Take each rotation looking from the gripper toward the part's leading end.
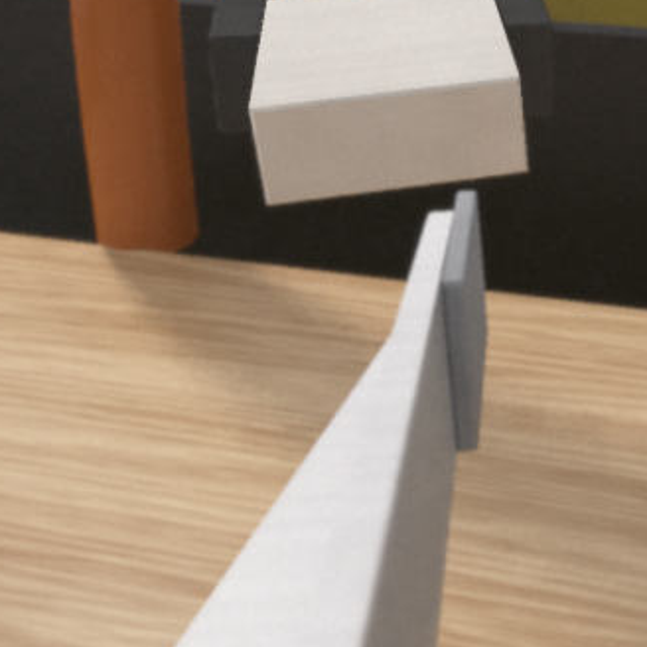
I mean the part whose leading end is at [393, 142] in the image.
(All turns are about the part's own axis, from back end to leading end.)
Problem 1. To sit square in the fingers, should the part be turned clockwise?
No
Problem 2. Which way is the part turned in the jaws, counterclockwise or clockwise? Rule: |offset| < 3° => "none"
Clockwise
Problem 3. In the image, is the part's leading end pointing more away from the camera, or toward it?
Toward
